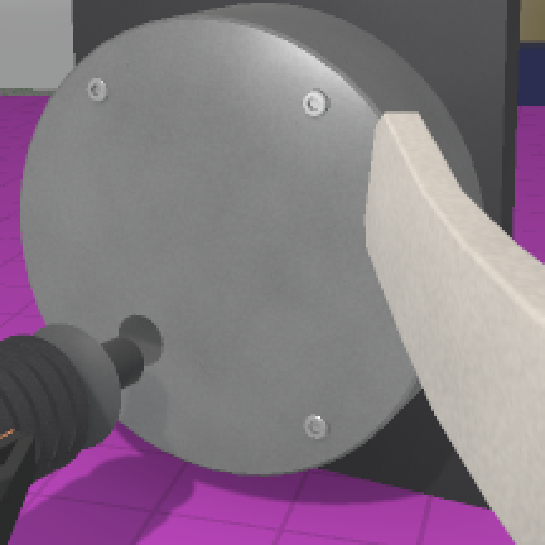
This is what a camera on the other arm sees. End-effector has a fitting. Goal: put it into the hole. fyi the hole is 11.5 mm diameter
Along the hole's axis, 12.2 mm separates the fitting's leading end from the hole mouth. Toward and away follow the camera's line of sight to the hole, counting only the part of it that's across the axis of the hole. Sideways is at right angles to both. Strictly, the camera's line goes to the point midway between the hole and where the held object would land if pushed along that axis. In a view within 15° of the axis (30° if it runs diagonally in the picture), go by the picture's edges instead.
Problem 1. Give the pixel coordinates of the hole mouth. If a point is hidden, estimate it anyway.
(140, 340)

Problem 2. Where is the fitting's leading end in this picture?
(124, 360)

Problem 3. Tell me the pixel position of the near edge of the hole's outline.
(158, 329)

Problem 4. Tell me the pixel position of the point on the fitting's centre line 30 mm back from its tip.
(36, 401)

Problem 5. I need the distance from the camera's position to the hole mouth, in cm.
26.7 cm

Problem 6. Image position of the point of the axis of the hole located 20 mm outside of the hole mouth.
(88, 371)

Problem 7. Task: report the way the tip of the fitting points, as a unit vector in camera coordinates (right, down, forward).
[0.56, -0.12, 0.82]

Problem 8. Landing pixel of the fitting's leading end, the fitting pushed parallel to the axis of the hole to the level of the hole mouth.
(155, 341)

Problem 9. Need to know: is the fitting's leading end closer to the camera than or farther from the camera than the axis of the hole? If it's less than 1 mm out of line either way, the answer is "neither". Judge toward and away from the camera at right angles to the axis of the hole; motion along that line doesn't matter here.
closer

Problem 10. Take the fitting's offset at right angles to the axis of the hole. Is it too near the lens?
Yes

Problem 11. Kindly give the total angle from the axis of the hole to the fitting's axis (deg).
4°
